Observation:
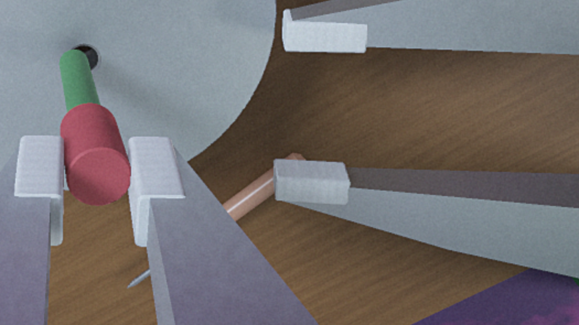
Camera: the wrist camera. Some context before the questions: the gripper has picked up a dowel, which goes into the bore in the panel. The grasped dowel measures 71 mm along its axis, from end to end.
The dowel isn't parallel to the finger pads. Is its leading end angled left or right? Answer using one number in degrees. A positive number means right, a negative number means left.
-4
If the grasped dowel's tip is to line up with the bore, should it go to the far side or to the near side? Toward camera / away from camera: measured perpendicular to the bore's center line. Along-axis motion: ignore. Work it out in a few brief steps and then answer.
Leading end at [73, 63], bore at [84, 60]
Gap along the axis ≈ 6.4 mm
Pushed straight in, it lands at [72, 55]
Its miss has a component of 5.6 px to the near side
Scale that way ≈ 2.84 px/mm
Offset = 5.6 / 2.84 = 2.0 mm
Answer: far side
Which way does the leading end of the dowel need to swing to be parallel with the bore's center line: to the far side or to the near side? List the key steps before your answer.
Leading end at [73, 63]
50 mm back along its center line: [89, 134]
If it were straight, that would be at [81, 141]
The difference has a component of 5.6 px to the near side
At about 3.61 px/mm, that's 5.6 / 3.61 = 1.6 mm
Its back end leans asin(1.6 / 50) = 2° that way, so its leading end points to the far side
Answer: near side
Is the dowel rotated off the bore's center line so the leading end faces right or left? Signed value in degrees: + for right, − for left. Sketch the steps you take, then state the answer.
Leading end at [73, 63]
50 mm back along its center line: [89, 134]
If it were straight, that would be at [81, 141]
The difference has a component of 9.4 px right
At about 4.09 px/mm, that's 9.4 / 4.09 = 2.3 mm
Its back end leans asin(2.3 / 50) = 3° that way, so its leading end points left
Answer: -3
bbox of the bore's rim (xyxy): [69, 46, 98, 73]
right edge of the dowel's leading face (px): [88, 61]
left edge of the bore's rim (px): [69, 61]
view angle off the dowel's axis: 21°
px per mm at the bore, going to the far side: 2.8
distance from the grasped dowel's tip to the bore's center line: 3.9 mm
